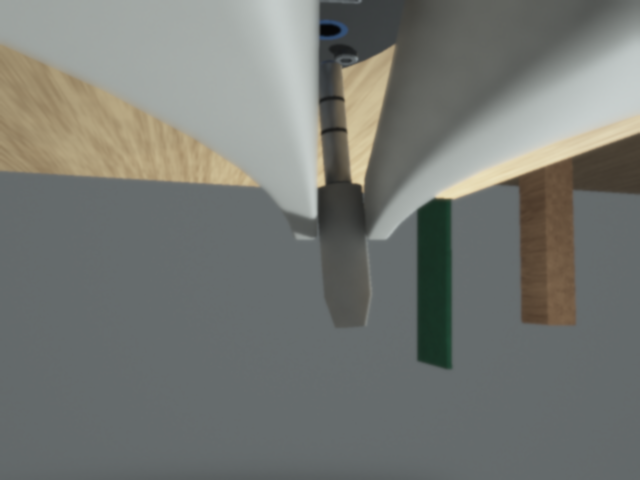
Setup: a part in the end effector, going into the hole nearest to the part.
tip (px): (328, 64)
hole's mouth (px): (326, 30)
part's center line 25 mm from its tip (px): (336, 166)
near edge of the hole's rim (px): (326, 23)
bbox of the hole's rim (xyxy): [312, 23, 341, 36]
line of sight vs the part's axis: 67°
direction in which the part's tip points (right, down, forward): [-0.08, -0.99, 0.10]
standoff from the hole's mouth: 8.4 mm
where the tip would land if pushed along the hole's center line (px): (328, 30)

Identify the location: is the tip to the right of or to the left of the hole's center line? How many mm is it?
right, 0.5 mm

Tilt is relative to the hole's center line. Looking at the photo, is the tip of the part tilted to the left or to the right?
To the left.

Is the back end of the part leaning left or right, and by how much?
Right, 6°
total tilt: 6°
